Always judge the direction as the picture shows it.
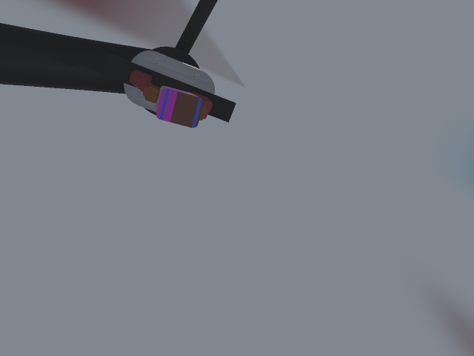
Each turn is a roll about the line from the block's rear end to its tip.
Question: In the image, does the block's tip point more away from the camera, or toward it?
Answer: toward
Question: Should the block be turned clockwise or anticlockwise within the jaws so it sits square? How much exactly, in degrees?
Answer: clockwise, 6 degrees
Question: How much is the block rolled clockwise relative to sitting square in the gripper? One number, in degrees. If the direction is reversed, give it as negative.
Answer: -6
